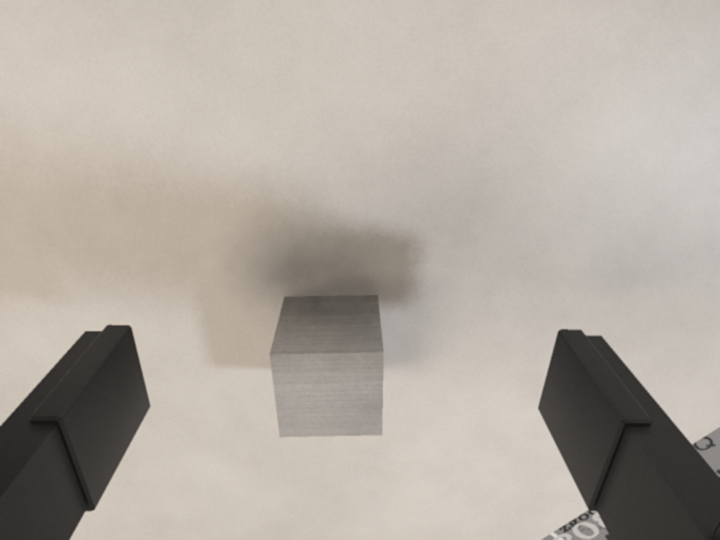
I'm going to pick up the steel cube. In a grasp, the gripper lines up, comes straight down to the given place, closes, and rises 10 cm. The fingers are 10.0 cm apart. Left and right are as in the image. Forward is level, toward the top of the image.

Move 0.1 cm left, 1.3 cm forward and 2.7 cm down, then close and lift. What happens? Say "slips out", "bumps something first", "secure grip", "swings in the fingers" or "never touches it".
never touches it

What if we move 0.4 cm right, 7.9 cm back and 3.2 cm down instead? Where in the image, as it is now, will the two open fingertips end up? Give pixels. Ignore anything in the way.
(230, 477) and (488, 477)

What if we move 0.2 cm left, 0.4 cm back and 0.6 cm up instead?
(125, 394) and (542, 396)

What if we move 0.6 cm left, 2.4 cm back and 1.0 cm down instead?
(152, 411) and (496, 413)

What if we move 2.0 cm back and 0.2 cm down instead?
(160, 422) and (531, 423)

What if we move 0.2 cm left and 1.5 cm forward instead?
(121, 315) and (551, 320)

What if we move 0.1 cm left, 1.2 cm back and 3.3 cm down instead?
(189, 331) and (499, 334)

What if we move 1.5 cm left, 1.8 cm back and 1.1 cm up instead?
(77, 458) and (490, 459)
